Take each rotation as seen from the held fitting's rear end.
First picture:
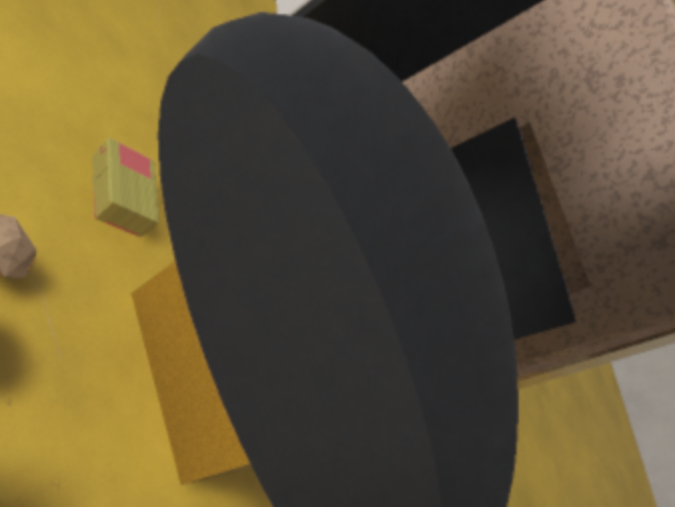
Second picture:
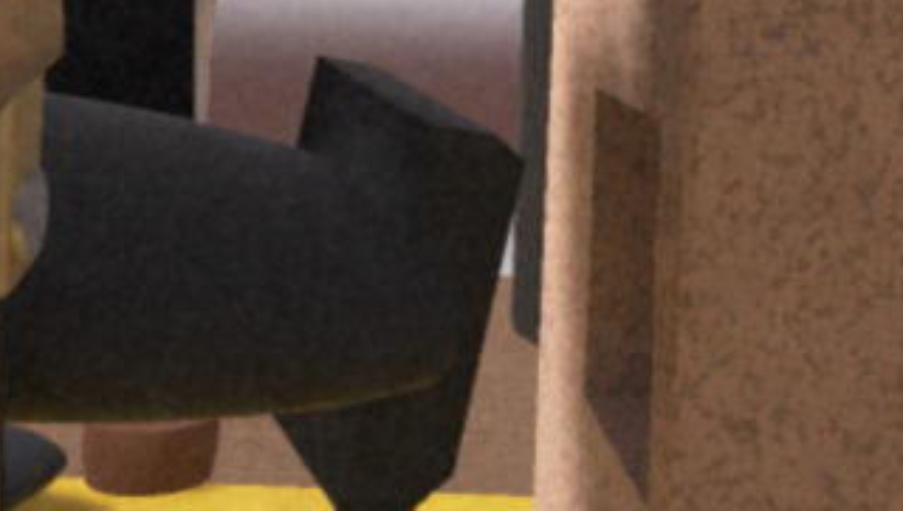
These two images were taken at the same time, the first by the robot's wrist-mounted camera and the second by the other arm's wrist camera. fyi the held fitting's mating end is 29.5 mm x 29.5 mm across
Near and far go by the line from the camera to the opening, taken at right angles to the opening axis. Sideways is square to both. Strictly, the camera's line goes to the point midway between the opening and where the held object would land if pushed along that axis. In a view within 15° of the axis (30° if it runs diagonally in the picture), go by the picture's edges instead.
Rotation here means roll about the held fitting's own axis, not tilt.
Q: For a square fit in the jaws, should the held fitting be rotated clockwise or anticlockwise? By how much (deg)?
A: 8° clockwise
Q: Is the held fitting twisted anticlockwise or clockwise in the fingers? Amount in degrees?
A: 8° anticlockwise
